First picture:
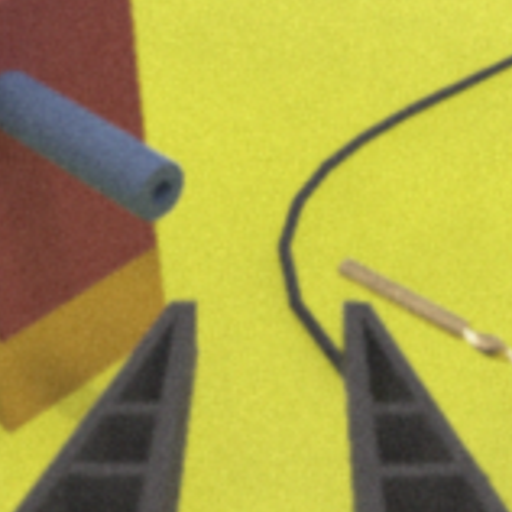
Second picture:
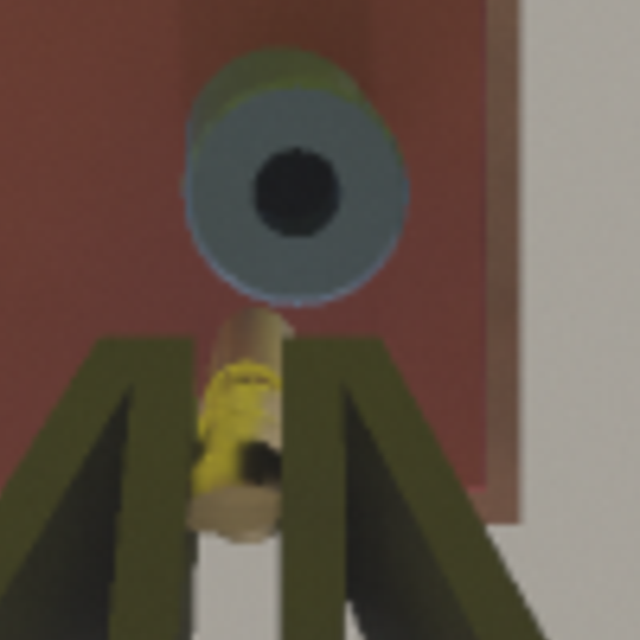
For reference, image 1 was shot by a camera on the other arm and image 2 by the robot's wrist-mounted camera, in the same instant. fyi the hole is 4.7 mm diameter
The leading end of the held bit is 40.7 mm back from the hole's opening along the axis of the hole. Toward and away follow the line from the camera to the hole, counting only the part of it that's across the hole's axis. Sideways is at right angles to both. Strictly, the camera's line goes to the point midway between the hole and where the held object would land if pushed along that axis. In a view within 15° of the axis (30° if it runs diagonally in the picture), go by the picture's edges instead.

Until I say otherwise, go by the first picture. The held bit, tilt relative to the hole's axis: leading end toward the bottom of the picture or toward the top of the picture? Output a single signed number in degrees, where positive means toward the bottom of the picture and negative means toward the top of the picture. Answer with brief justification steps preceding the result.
Leading end at (343, 266)
30 mm back along its center line: (497, 349)
If it were straight, that would be at (494, 352)
The difference has a component of 4.2 px toward the top of the picture
At about 6.74 px/mm, that's 4.2 / 6.74 = 0.6 mm
Its back end leans asin(0.6 / 30) = 1° that way, so its leading end points toward the bottom of the picture
Final answer: 1

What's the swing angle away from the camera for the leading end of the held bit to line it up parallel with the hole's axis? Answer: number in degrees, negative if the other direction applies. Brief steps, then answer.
If it were straight, the held bit would be seen about 60° from end-on
It's seen about 61° from end-on
Its back end leans 61 - 60 = 1° further from the camera, so its leading end points nearer to the camera
Final answer: 1
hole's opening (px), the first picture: (161, 192)
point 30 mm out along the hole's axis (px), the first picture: (283, 265)
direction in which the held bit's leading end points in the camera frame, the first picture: [-0.74, -0.37, 0.56]
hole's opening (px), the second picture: (296, 193)
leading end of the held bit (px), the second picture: (255, 347)
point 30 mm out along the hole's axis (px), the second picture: (310, 236)
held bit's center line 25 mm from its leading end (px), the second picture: (246, 411)
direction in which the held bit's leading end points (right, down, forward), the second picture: [0.00, 0.03, 1.00]
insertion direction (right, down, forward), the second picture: [-0.03, 0.03, 1.00]
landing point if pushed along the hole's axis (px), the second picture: (245, 270)
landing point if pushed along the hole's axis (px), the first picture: (171, 167)
